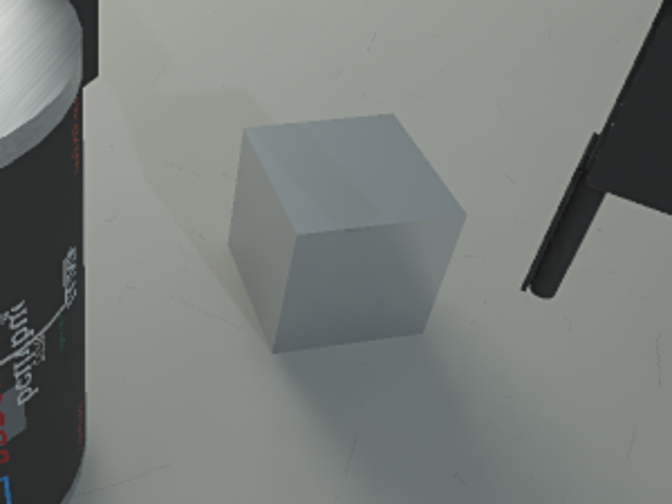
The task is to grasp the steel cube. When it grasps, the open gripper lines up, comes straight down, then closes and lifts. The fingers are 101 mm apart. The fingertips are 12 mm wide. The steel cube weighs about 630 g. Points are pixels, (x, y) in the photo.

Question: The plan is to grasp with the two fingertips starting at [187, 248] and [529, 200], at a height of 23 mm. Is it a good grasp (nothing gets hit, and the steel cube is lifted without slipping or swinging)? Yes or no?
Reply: Yes
